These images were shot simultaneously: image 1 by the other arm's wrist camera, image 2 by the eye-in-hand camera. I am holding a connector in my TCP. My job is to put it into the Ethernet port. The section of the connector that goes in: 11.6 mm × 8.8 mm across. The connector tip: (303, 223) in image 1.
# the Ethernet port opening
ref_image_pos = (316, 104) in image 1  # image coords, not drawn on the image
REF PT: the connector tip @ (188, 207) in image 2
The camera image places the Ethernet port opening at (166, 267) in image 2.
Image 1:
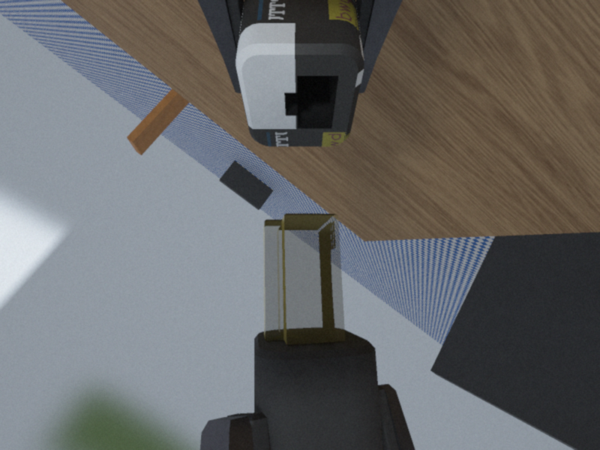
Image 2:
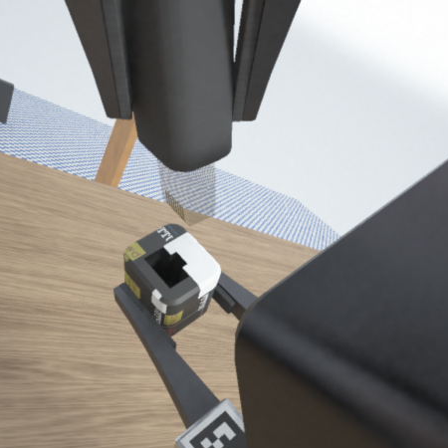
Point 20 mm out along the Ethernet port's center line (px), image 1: (319, 200)
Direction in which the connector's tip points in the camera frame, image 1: [-0.03, -0.98, 0.20]
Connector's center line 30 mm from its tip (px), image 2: (176, 59)
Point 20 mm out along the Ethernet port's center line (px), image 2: (172, 220)
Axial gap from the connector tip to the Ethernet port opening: 24.8 mm
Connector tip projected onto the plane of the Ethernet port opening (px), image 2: (177, 268)
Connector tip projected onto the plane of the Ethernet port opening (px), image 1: (303, 95)

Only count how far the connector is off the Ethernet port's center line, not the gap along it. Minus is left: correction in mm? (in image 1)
2.3 mm

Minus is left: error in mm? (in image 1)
-2.3 mm

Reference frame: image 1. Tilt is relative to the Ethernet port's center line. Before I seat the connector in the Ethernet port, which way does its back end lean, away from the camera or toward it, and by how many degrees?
Away from the camera, by 14 degrees.

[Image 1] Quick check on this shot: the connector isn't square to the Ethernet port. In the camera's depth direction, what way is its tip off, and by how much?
Toward the camera, 14°

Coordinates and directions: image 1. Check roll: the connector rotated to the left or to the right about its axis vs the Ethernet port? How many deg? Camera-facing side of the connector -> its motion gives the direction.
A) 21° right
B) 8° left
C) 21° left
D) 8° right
D

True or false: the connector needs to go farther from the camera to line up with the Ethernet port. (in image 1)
True
